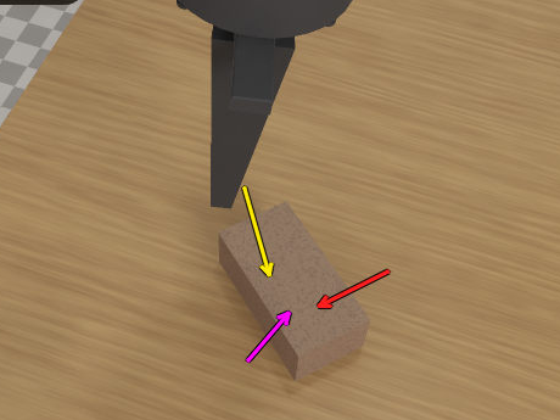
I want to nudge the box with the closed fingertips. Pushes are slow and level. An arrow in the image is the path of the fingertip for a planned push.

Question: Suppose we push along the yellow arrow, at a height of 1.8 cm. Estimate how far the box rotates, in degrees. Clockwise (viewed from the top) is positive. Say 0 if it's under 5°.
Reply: -9
